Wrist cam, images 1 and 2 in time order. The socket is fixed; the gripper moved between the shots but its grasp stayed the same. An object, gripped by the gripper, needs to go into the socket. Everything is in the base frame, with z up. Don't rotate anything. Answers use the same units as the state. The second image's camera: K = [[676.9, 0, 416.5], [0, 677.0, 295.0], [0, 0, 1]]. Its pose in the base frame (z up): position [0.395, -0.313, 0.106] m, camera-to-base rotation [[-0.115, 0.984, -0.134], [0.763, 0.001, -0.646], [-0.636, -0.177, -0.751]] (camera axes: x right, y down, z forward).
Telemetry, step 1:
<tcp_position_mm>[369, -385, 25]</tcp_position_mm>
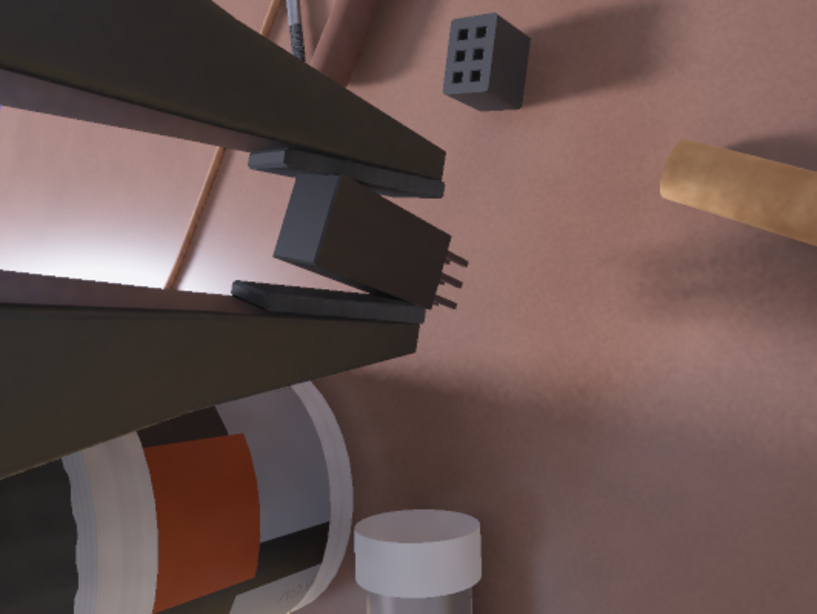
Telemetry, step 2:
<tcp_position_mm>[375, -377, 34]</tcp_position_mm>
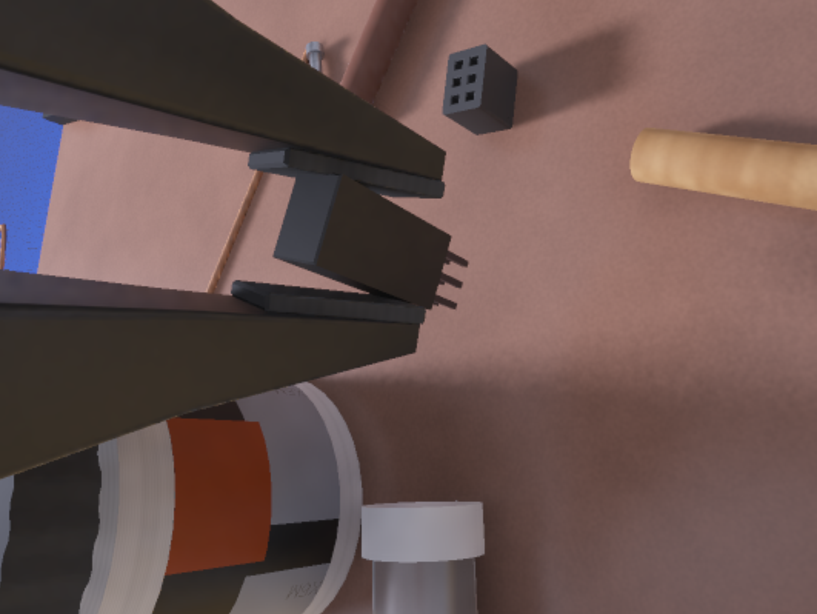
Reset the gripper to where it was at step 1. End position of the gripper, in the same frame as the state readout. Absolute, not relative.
[369, -385, 25]
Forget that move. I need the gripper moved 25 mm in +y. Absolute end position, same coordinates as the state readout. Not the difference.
[375, -352, 34]
